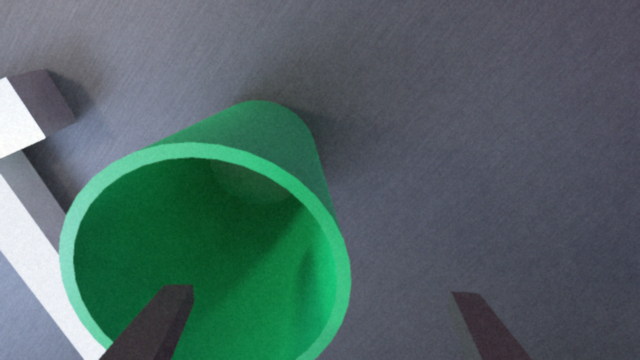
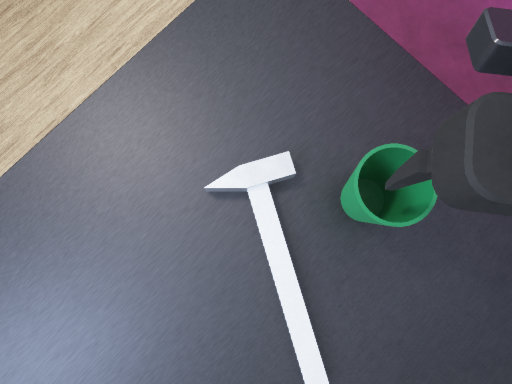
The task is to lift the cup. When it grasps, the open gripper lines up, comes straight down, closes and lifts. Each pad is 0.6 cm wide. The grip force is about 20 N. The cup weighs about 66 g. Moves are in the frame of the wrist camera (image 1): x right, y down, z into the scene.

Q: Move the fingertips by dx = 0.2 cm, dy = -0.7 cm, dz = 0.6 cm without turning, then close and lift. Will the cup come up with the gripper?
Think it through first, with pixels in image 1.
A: Open fingertips: (208, 260) and (450, 266)
Their height above the table: 9.2 cm
Way in: clear.
The fingers overlap it by 0.8 cm from their tips.
Width at the pads: 0.4 cm
Once gripped, the pads press on it about 5° from head-on.
Weight: about 66 g
Center of mass: (241, 198), 3.5 cm horizontally from the middle of where it's gripped
The pads can hold that.
Answer: Yes

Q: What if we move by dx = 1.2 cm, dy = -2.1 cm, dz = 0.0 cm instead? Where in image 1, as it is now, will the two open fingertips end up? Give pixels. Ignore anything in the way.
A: (241, 212) and (496, 218)
